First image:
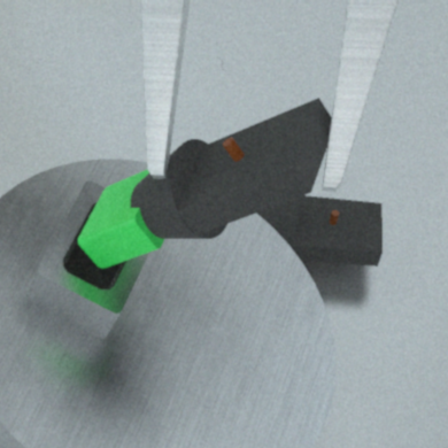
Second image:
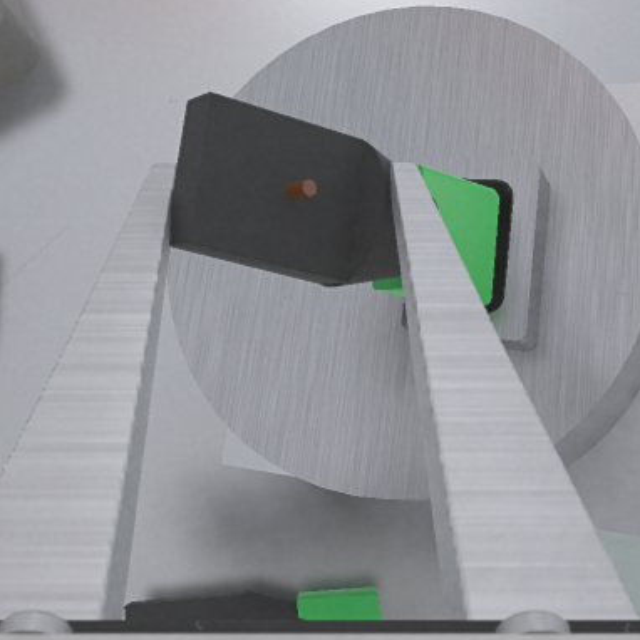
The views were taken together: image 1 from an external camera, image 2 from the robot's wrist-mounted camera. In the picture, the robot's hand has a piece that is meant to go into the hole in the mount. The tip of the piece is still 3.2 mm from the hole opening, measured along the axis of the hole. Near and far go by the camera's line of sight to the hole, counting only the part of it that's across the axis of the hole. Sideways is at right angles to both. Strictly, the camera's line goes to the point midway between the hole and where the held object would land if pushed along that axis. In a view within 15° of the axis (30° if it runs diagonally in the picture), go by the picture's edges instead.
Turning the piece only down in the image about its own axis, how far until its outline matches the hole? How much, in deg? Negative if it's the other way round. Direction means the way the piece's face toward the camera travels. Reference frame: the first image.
0.2

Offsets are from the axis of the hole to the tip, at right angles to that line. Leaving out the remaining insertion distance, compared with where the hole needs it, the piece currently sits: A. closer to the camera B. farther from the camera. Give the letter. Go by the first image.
B

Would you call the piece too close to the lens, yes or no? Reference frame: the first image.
No

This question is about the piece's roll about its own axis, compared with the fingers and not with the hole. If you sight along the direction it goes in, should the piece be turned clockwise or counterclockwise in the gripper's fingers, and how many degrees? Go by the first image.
Counterclockwise, 12.7 degrees

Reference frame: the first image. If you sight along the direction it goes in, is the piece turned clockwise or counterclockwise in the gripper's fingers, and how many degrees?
Clockwise, 12.7 degrees

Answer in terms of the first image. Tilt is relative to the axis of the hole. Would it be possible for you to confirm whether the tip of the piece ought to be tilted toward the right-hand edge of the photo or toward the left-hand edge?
It ought to be tilted toward the right-hand edge.

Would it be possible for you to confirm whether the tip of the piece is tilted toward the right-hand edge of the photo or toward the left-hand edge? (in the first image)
It is tilted toward the left-hand edge.

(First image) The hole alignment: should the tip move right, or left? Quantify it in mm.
1.6 mm right

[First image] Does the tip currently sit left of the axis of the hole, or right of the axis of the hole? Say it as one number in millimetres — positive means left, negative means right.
1.6
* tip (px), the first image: (103, 227)
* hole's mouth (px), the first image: (102, 245)
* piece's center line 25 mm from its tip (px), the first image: (193, 192)
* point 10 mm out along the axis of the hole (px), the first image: (116, 218)
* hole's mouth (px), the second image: (470, 244)
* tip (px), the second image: (475, 249)
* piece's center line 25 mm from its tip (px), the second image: (353, 215)
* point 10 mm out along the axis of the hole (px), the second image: (456, 228)
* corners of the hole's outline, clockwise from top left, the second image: (442, 181), (511, 182), (500, 311), (428, 305)
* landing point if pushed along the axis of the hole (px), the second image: (479, 254)
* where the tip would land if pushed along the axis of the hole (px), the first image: (98, 236)

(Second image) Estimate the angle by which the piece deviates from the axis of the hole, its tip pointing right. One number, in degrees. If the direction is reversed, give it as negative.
31.4

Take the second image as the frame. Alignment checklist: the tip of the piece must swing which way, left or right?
left
